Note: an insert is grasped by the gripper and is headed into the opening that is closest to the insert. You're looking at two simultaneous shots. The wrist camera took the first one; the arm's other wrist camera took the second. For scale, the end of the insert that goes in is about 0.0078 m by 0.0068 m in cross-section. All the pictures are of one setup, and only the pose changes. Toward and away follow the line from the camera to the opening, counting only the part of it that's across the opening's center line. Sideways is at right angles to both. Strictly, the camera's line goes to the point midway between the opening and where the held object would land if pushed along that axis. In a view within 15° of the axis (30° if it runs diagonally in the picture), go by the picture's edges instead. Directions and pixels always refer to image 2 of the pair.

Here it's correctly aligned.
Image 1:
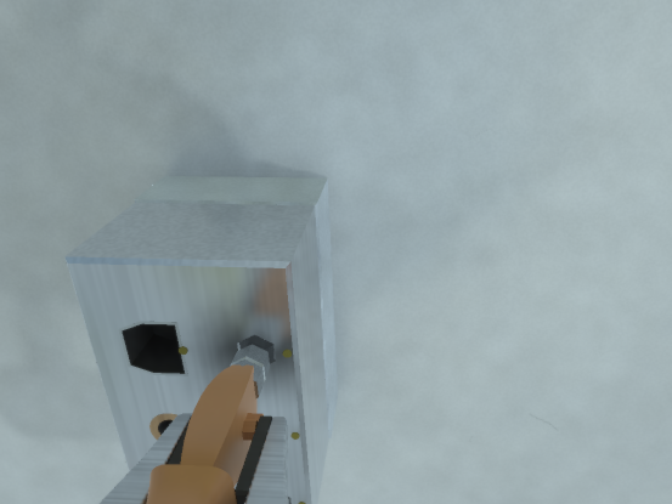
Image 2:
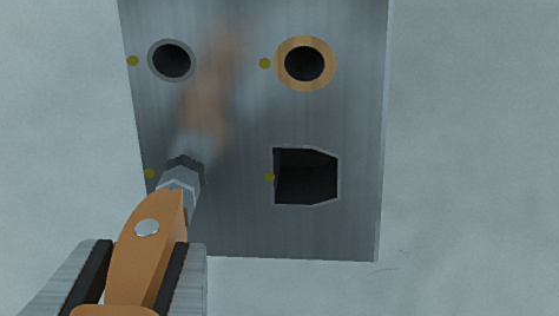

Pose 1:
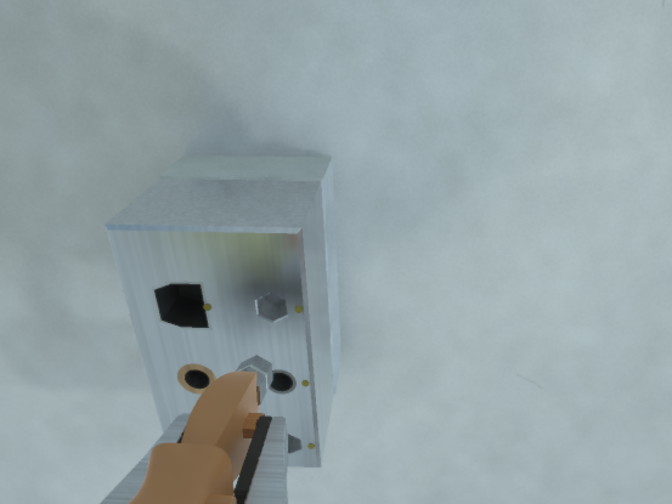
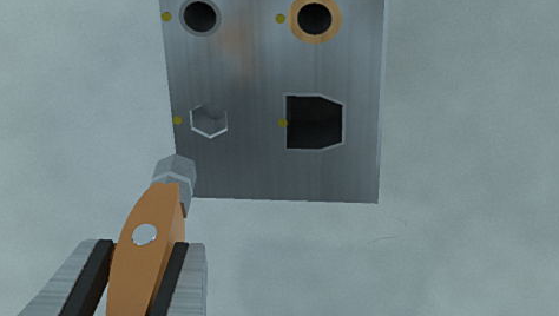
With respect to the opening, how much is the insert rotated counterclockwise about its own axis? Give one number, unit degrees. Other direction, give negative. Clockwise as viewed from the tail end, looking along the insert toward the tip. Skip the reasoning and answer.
0
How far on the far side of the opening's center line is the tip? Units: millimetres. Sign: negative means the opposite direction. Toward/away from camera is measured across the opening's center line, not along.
-1.5
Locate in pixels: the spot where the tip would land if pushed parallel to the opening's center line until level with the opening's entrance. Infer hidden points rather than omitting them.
(201, 111)
